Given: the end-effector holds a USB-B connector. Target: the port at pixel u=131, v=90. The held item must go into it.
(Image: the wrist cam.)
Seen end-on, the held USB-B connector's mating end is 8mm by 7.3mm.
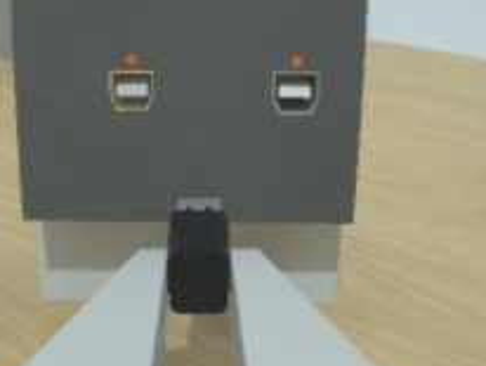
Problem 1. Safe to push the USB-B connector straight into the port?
No. Shift the USB-B connector 17 mm left and 18 mm to the near side. Then slide it straight in.
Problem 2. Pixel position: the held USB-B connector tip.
(198, 215)
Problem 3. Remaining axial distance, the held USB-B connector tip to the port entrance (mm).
Can't tell exactly when looking along the axis: about 9 to 28 mm. A side view would settle it.
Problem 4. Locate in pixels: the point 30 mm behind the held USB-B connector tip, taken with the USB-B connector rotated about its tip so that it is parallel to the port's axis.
(198, 281)
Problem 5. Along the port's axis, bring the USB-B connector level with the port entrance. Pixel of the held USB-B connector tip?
(199, 184)
